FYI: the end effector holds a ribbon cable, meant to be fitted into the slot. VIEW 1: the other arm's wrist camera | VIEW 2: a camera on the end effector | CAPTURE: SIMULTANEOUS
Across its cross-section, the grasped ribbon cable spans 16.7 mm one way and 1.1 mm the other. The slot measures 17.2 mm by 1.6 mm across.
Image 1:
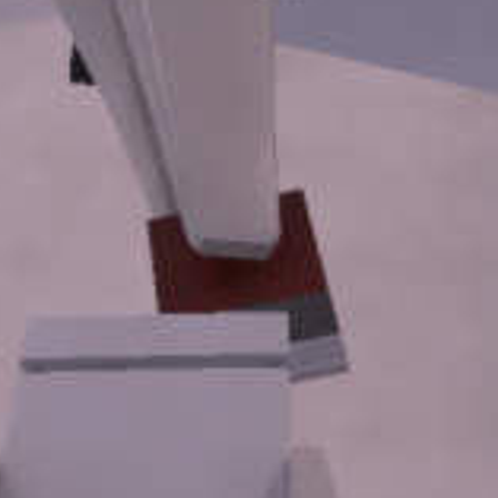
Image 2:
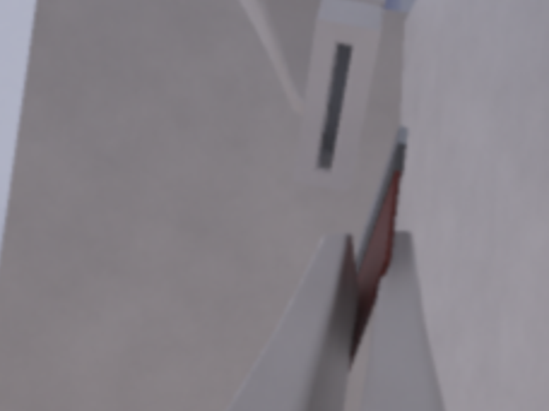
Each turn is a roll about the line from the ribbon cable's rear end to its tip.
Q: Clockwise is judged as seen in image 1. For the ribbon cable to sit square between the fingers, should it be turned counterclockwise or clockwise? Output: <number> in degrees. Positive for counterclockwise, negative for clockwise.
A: -22

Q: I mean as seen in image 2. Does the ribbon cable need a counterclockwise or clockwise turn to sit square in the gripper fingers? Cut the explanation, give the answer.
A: Counterclockwise

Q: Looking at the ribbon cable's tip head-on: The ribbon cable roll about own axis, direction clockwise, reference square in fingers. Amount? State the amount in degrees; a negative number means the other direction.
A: -22
